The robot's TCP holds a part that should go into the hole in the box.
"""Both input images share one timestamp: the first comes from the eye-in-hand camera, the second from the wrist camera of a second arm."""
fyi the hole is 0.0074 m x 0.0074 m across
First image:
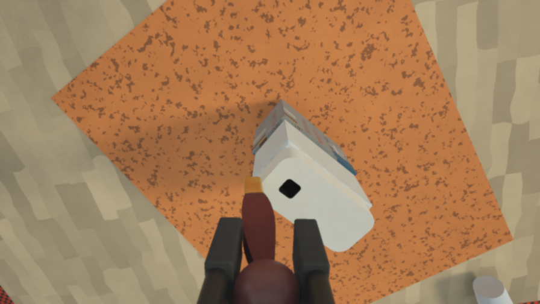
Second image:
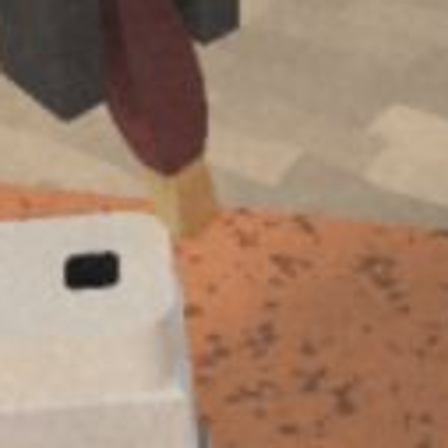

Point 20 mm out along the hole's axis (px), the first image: x=293, y=216
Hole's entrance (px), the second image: x=91, y=270
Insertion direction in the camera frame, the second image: [0.13, 0.83, 0.55]
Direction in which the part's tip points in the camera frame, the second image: [0.26, 0.78, 0.57]
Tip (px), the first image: x=252, y=183
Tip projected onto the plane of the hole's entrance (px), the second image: x=190, y=227

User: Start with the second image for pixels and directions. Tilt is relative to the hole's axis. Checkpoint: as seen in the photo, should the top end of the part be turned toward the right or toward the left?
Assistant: right
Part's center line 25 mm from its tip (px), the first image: x=257, y=222

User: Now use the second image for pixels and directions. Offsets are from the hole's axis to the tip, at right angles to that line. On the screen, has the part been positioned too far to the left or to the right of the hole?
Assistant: It has been positioned too far to the right.

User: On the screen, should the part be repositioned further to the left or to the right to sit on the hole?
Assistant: It should be repositioned further to the left.

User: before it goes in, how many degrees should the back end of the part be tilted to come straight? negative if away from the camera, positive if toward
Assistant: -2°

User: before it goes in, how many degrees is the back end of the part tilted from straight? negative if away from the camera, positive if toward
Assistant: +2°
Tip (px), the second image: x=190, y=219
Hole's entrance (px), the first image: x=289, y=188
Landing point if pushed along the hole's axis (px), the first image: x=252, y=182

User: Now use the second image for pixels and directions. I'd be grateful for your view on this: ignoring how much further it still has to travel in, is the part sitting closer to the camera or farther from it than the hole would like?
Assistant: farther

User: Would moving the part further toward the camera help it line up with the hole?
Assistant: Yes
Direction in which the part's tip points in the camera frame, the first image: [-0.12, -0.41, 0.90]
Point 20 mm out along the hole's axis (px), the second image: x=74, y=156
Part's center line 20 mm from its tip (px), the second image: x=159, y=112

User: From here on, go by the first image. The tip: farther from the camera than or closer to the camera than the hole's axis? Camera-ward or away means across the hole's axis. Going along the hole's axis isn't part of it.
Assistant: Closer
